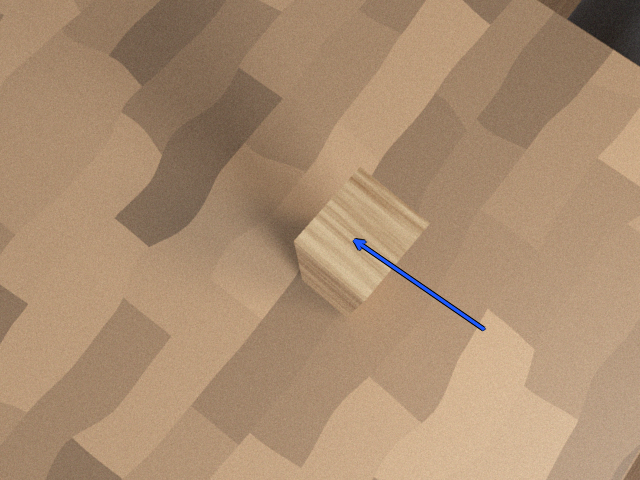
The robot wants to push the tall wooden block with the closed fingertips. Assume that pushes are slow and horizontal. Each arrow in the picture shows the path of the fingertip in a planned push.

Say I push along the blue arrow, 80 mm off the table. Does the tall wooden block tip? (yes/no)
yes

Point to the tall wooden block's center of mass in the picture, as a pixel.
(351, 257)
